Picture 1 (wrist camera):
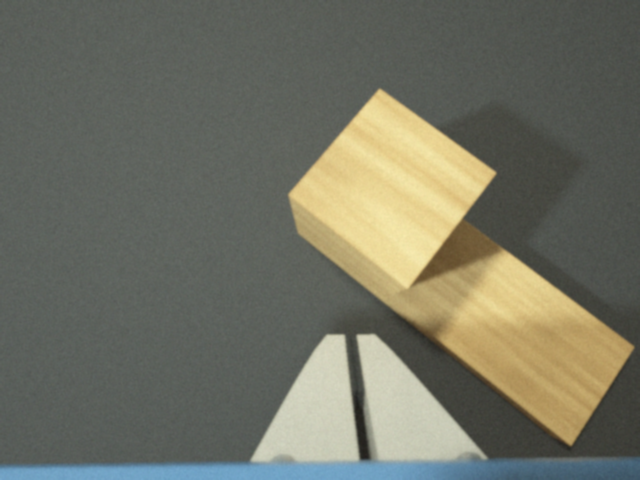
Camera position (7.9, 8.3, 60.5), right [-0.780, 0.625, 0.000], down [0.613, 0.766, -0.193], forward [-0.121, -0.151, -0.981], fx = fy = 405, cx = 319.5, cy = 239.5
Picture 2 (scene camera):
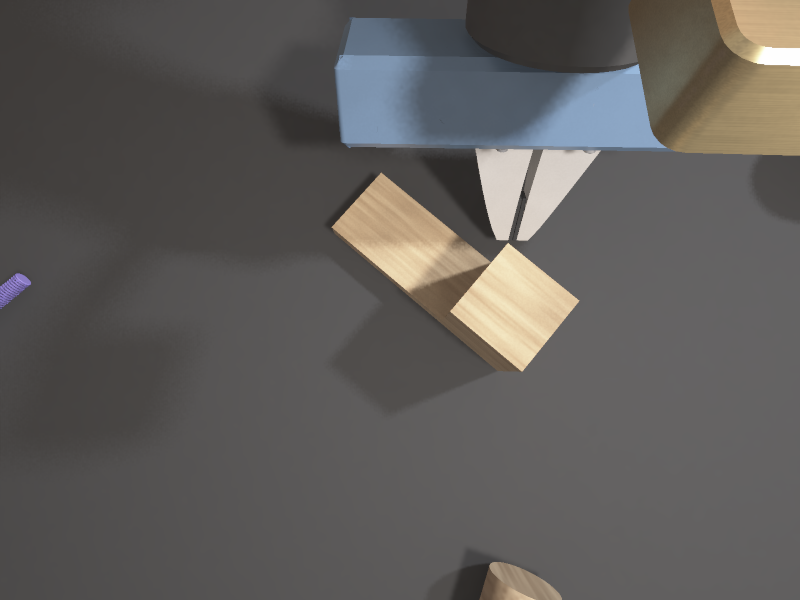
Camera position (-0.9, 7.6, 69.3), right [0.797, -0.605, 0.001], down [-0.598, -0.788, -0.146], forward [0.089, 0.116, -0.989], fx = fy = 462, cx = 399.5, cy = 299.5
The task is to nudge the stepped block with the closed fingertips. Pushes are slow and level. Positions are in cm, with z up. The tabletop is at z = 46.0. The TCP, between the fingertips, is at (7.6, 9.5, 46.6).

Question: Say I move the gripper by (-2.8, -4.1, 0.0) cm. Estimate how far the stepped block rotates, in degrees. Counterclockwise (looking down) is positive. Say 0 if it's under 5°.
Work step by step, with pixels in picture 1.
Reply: The push goes from (350, 342) to (337, 198).
In picture 1, it goes mostly up.
The center of mass is at (419, 245). Projected to the push's height, it's at (410, 251).
The push's line passes left of the center of mass.
Pushing up, left of the center of mass, turns it clockwise.
Answer: -22

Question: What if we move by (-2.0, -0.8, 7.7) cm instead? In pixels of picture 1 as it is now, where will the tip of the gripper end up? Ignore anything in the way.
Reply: (455, 244)
